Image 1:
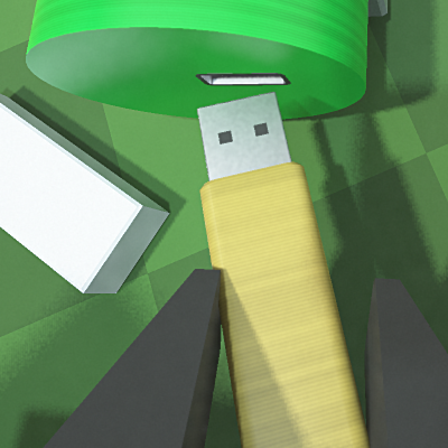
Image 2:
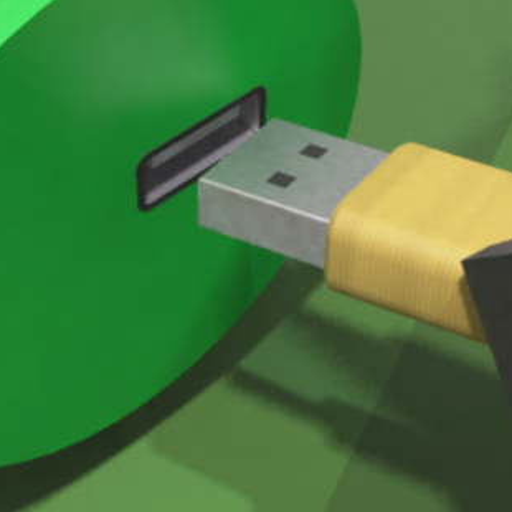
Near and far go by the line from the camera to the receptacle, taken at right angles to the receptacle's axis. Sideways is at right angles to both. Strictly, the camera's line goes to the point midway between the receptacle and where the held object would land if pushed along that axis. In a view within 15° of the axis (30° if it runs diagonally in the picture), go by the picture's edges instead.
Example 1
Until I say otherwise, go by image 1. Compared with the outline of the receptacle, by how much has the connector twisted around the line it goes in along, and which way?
Clockwise, 13°.
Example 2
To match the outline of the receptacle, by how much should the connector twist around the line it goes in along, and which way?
Anticlockwise, 13°.
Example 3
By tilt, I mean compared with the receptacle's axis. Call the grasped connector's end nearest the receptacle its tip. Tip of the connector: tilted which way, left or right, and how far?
15° to the left
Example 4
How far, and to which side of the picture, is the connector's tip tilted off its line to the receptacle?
15° to the left
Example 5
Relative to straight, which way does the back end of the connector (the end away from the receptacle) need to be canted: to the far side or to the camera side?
Far side
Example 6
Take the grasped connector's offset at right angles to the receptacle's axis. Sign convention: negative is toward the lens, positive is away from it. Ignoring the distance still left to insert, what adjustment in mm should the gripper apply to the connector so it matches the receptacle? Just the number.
0.8
